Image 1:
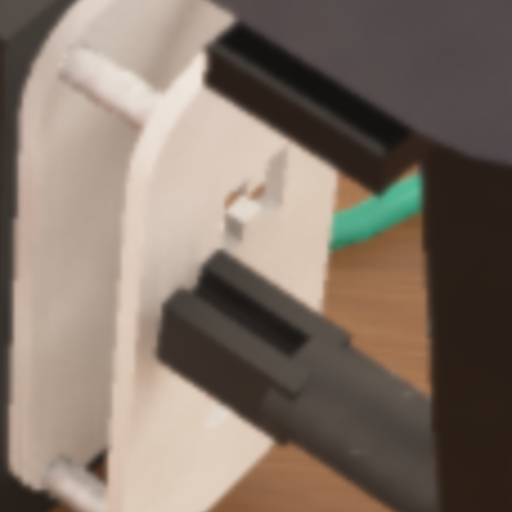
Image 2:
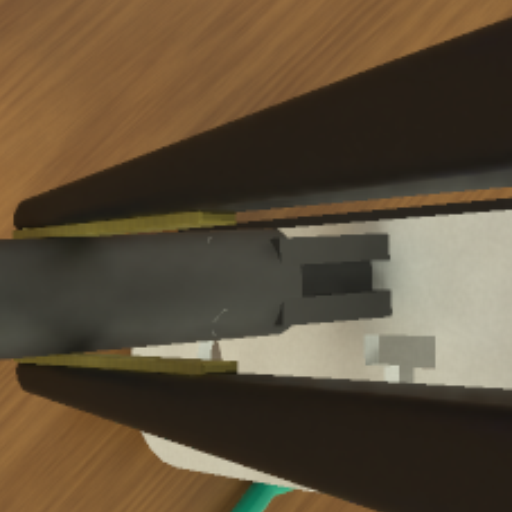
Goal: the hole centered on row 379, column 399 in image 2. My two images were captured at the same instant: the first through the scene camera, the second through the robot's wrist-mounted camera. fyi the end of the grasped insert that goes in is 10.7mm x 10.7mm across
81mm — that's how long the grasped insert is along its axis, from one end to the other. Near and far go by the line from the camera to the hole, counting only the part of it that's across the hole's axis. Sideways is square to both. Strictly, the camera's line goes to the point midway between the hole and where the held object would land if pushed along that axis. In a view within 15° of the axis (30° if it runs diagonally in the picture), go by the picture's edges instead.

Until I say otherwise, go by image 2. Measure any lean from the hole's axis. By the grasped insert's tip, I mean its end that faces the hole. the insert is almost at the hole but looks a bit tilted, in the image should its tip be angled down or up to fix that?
its tip should be angled down.

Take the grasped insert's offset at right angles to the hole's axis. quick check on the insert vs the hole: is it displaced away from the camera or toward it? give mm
away from the camera, 4 mm

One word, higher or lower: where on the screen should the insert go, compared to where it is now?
lower

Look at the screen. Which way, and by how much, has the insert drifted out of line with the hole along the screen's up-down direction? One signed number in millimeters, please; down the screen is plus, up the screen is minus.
-14 mm

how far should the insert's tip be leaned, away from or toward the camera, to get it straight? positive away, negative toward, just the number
+3.3°

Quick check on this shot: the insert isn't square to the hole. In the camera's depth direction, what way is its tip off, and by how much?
Toward the camera, 3.3°
